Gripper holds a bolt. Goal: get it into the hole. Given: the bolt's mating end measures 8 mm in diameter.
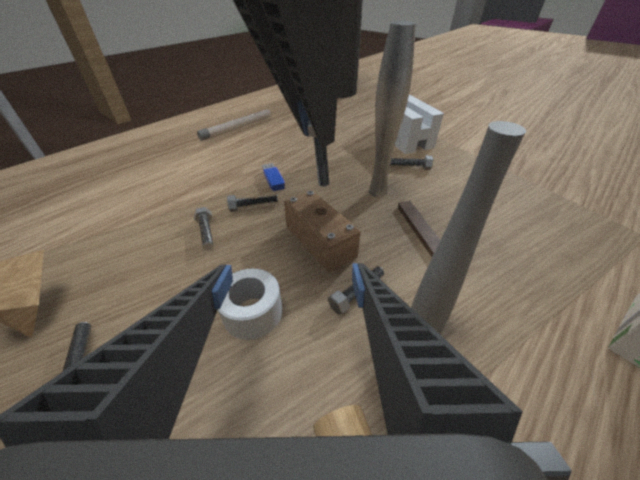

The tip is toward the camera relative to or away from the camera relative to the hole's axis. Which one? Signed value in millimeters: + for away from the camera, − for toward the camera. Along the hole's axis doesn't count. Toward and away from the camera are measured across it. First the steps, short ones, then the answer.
Tip at x=324, y=184, hole at x=320, y=211
Gap along the axis ≈ 22.7 mm
Pushed straight in, it lands at x=323, y=210
Its miss has a component of 1.1 px away from the camera
Scale that way ≈ 0.84 px/mm
Offset = 1.1 / 0.84 = 1.3 mm
So: 1.3
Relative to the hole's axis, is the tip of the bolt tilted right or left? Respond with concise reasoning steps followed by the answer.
Tip at x=324, y=184
20 mm back along its center line: x=321, y=157
If it were straight, that would be at x=324, y=157
The difference has a component of 2.7 px left
At about 1.57 px/mm, that's 2.7 / 1.57 = 1.7 mm
Its back end leans asin(1.7 / 20) = 5° that way, so its tip points right
So: right
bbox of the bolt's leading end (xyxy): [318, 181, 329, 187]
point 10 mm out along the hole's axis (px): x=320, y=200
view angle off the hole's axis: 52°
